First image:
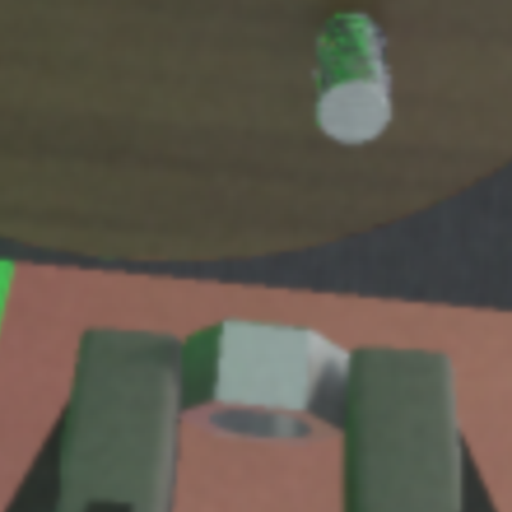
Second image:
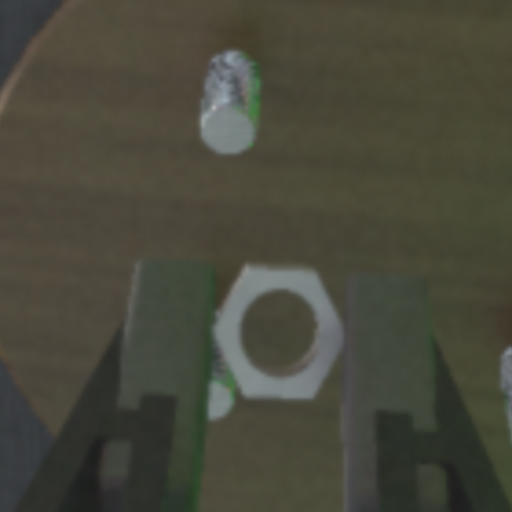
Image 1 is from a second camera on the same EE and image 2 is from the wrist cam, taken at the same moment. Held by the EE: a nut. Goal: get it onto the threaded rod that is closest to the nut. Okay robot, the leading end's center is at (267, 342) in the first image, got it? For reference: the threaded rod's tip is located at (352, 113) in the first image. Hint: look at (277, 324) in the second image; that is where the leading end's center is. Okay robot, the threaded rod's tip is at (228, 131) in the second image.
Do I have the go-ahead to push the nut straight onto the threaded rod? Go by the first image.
No. Tilt the nut's rear end 4° to the right and 35° toward the viewer, pivoting on its leading end. Move the nut 0.60 cm to the right. Then push it straight on.
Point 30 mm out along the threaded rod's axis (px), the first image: (358, 382)
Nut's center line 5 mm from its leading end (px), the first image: (260, 422)
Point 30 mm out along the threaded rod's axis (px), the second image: (204, 348)
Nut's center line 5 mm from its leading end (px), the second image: (280, 333)
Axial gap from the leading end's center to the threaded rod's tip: 2.68 cm
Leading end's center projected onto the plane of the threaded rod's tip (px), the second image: (286, 134)
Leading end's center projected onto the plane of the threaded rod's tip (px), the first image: (276, 109)
